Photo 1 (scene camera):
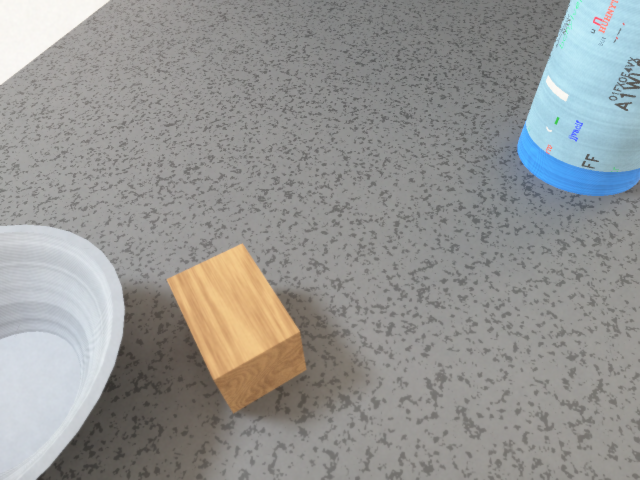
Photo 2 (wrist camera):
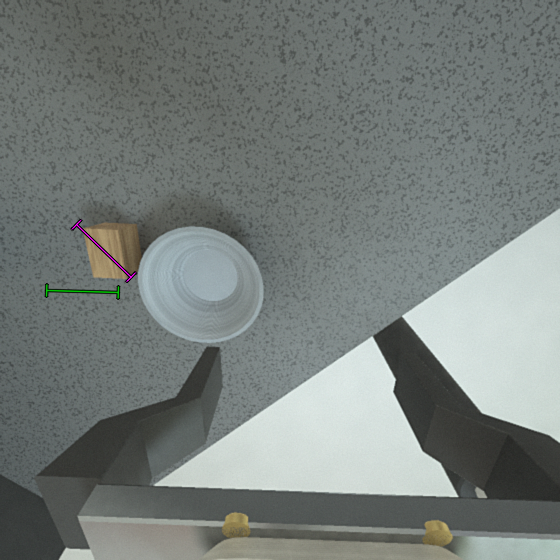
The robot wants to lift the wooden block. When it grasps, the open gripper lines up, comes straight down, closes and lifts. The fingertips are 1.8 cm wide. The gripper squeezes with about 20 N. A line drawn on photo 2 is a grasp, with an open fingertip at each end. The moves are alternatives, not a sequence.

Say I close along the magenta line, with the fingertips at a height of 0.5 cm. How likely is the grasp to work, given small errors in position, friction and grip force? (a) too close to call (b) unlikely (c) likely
b

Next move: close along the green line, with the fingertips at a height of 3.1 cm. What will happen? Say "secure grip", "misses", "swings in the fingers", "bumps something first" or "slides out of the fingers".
misses
